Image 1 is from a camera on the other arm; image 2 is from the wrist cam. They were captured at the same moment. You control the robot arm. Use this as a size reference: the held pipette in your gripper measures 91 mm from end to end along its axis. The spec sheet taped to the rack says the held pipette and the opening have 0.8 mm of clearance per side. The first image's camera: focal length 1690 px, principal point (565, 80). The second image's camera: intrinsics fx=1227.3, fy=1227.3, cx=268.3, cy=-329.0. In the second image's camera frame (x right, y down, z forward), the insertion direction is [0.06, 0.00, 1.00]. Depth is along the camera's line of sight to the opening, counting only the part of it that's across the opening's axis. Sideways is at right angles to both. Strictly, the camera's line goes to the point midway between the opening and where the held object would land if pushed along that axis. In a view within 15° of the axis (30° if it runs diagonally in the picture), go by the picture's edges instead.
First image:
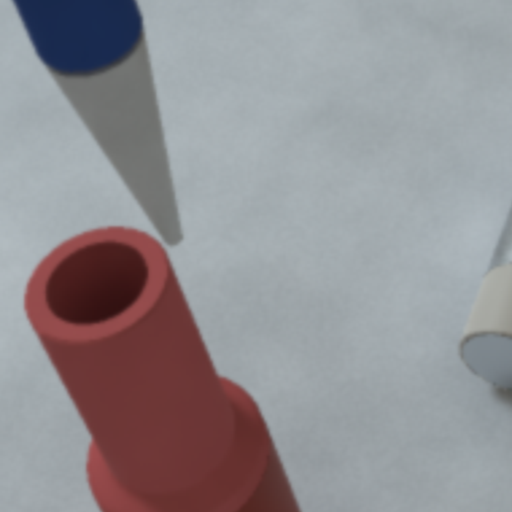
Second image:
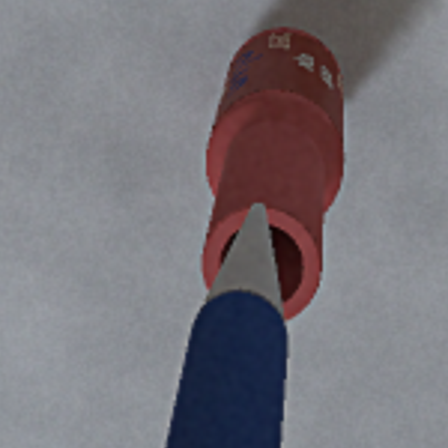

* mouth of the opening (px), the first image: (96, 282)
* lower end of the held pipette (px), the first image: (173, 238)
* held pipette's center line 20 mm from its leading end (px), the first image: (130, 132)
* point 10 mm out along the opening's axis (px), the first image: (73, 233)
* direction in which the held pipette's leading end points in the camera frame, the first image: [0.09, 0.69, 0.72]
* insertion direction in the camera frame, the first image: [0.09, 0.69, 0.72]
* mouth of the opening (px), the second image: (261, 266)
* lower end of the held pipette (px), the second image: (258, 210)
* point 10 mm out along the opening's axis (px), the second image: (257, 298)
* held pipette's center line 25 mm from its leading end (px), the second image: (246, 293)
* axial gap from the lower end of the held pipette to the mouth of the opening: 7 mm
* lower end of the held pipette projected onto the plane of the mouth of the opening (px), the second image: (261, 190)
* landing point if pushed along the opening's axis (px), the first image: (188, 273)

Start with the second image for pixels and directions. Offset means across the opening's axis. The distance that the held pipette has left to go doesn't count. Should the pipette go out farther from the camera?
Yes

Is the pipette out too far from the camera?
No

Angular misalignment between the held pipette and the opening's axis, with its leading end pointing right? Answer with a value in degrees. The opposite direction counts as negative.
0

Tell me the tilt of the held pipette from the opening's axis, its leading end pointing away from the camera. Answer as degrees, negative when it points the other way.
0
